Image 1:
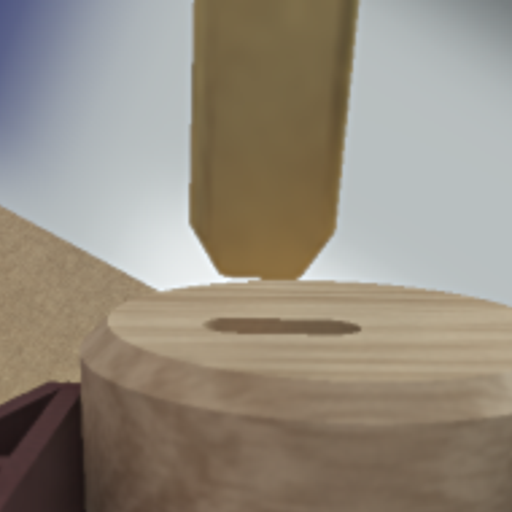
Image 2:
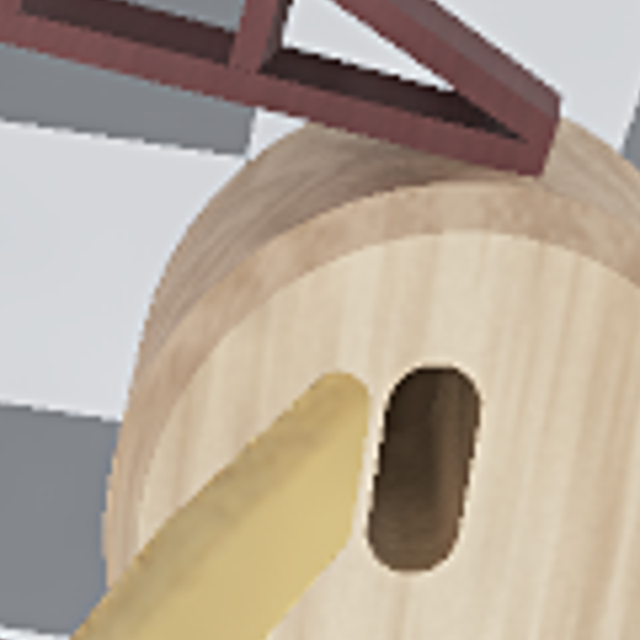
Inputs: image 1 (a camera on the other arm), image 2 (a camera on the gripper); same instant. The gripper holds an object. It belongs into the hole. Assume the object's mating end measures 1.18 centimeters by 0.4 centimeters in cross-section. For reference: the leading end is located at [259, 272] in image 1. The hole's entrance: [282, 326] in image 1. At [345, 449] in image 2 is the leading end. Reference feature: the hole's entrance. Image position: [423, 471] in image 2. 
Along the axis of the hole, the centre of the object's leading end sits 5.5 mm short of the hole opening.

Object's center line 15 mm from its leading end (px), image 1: [271, 81]
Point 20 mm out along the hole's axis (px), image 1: [290, 76]
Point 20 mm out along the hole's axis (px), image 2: [435, 567]
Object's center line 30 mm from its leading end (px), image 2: [208, 593]
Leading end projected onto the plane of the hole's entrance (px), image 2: [344, 426]
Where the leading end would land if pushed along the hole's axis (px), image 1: [258, 340]
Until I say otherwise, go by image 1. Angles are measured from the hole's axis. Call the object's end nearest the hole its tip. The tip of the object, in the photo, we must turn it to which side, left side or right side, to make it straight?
right
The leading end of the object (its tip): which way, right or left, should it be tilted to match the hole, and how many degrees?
Right, 2°
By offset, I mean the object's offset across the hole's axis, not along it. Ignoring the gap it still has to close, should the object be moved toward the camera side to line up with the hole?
No
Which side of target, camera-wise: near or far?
Near.
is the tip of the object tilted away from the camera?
yes
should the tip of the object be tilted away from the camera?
no
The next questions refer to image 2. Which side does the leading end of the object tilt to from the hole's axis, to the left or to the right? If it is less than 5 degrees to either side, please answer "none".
Right
